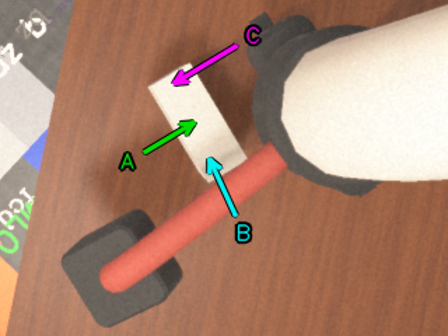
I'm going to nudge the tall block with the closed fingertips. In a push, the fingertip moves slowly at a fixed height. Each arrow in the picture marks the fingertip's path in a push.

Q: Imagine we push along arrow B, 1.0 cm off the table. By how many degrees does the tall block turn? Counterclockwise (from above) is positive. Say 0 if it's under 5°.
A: 0
